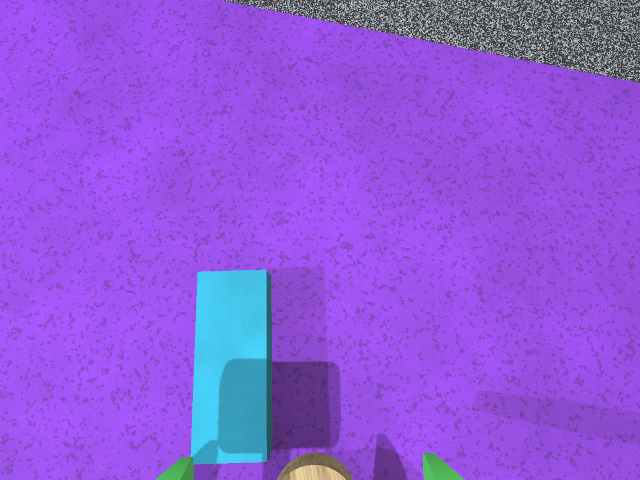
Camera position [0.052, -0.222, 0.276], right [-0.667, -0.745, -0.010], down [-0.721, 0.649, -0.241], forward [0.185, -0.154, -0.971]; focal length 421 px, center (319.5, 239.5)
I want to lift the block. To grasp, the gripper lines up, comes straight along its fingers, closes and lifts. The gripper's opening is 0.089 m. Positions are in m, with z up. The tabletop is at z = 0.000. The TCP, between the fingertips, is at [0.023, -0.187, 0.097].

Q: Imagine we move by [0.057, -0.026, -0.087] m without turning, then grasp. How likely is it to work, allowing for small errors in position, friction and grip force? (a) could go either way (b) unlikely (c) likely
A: b
